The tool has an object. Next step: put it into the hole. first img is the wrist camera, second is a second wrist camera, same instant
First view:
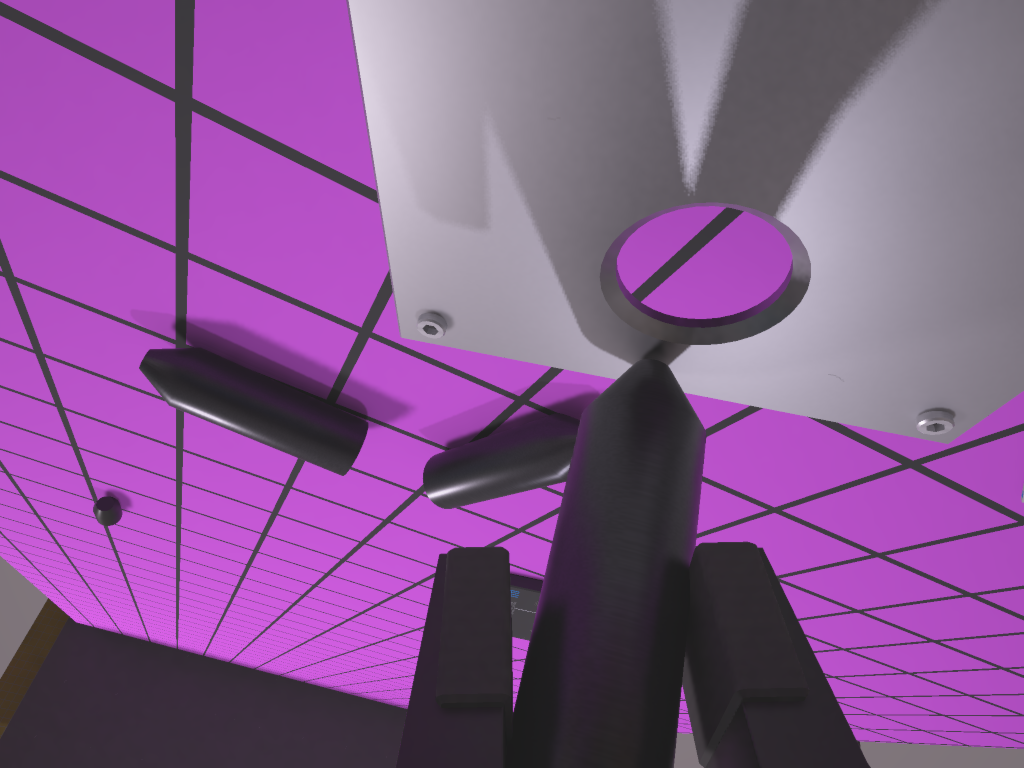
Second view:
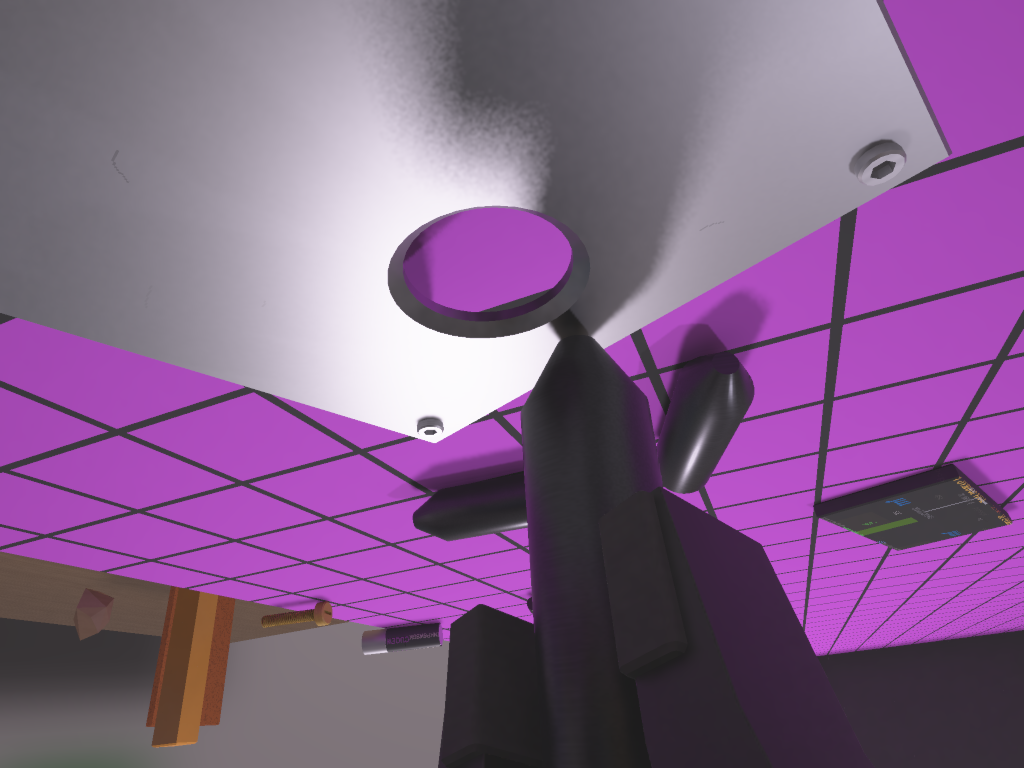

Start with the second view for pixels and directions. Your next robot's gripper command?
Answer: Tilt the object's tail end 2° right and 2° towards the camera, pivoting on its tip. Shift the object 10 mm left and 14 mm towards the camera. Then slide it straight in.
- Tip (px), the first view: [651, 371]
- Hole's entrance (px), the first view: [700, 283]
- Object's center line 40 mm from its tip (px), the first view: [600, 679]
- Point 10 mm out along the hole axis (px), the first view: [697, 351]
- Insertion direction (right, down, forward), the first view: [0.19, -0.82, 0.54]
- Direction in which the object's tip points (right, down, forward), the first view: [0.25, -0.81, 0.53]
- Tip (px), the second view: [576, 345]
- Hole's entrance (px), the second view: [489, 281]
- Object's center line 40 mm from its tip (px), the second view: [614, 677]
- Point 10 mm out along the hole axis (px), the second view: [496, 354]
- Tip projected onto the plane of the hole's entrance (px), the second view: [575, 337]
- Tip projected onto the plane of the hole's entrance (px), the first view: [652, 363]
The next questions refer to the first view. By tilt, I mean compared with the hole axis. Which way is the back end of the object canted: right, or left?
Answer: It's canted left.
